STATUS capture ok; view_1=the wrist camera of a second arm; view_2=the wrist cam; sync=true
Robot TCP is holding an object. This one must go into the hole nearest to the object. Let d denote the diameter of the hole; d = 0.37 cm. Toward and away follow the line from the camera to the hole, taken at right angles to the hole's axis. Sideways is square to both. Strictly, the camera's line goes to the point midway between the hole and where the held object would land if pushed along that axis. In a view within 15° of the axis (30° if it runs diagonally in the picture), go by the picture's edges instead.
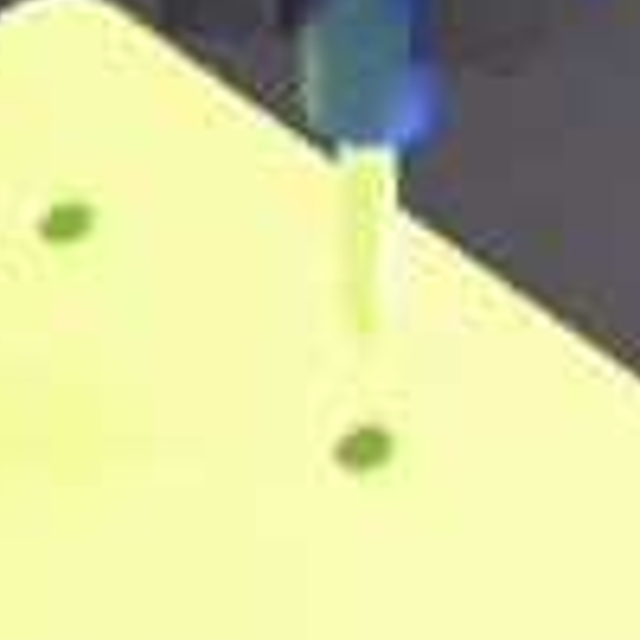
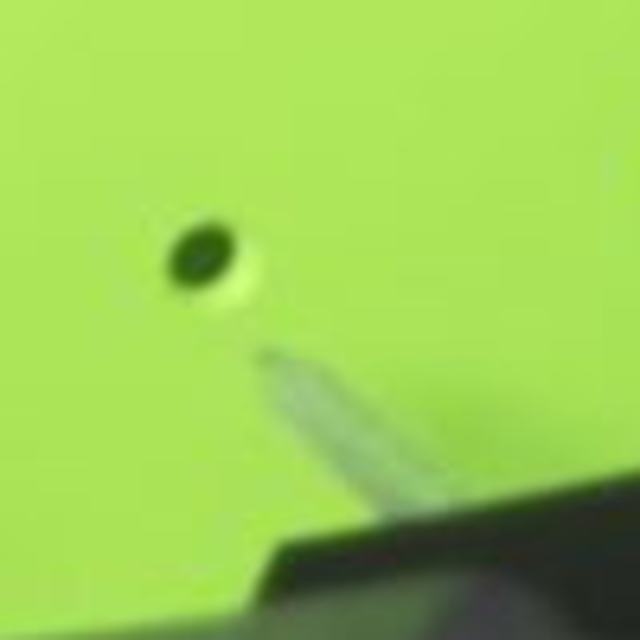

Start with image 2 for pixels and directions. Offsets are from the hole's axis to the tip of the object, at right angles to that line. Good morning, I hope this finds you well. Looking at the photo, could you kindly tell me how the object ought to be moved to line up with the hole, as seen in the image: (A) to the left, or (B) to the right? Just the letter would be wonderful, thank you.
B

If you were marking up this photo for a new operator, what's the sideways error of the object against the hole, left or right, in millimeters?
Left, 1 mm

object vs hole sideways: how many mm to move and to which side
1 mm, right
